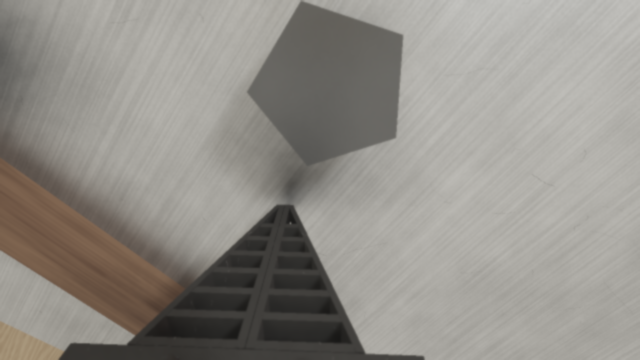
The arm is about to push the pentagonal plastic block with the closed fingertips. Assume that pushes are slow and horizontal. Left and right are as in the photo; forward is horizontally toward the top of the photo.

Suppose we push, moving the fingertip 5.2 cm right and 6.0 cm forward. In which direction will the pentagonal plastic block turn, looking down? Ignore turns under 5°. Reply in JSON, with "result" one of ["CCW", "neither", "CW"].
{"result": "CCW"}
